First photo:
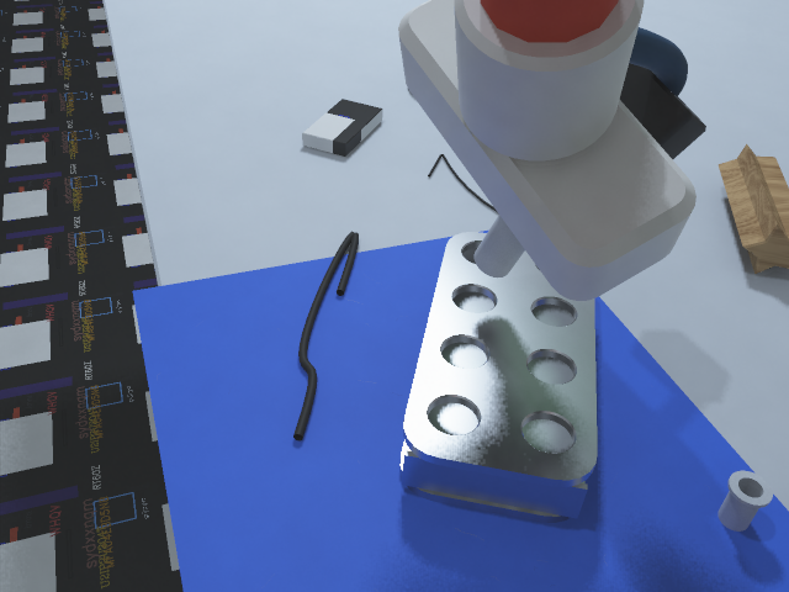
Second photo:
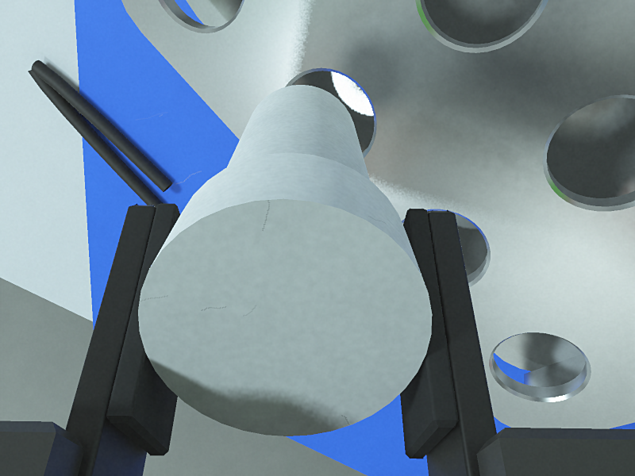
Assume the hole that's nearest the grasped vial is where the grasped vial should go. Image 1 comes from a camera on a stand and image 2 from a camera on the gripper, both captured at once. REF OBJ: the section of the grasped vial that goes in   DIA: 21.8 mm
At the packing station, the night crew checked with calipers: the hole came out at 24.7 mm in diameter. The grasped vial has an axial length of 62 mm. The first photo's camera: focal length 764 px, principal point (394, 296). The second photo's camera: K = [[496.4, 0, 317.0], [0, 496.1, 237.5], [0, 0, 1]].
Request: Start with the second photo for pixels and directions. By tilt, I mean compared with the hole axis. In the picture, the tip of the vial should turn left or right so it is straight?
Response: right
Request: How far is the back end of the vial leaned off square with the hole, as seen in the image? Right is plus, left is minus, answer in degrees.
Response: 20°
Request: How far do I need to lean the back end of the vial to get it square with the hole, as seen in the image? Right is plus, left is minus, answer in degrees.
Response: -20°
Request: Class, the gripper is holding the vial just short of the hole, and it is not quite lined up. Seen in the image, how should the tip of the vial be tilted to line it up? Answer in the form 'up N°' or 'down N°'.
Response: up 5°
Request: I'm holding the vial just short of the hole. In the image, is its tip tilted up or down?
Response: Down
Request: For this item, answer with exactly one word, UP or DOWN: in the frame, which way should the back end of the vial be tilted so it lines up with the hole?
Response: DOWN
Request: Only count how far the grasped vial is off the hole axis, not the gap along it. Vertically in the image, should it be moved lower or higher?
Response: Lower
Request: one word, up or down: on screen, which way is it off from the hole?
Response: up
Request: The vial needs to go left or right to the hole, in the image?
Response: Left
